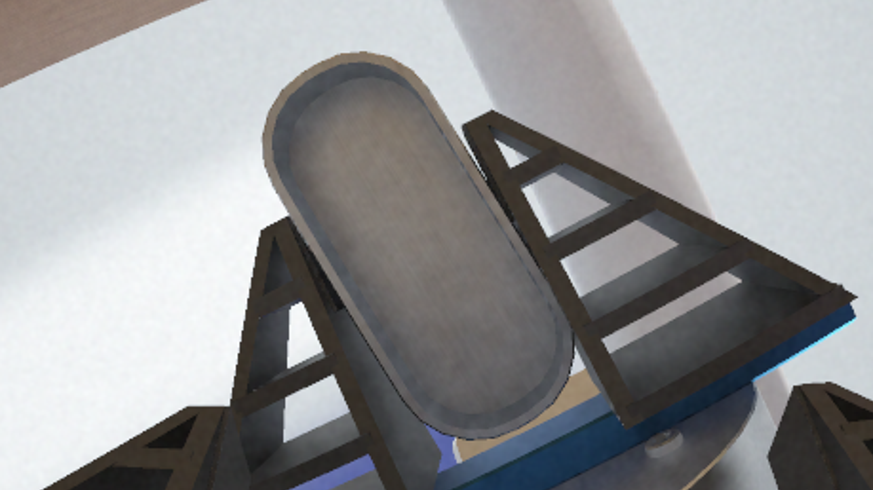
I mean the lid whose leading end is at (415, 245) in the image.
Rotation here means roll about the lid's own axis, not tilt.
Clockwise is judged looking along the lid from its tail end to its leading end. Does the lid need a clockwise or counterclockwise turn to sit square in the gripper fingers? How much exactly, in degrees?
counterclockwise, 4.5°
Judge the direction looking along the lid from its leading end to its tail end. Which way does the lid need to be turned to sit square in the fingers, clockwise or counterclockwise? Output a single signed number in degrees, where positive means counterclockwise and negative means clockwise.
-4.5
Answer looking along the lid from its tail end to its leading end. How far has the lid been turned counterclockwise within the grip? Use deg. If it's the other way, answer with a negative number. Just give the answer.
-4.5
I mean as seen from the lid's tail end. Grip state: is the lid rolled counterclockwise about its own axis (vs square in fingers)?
no
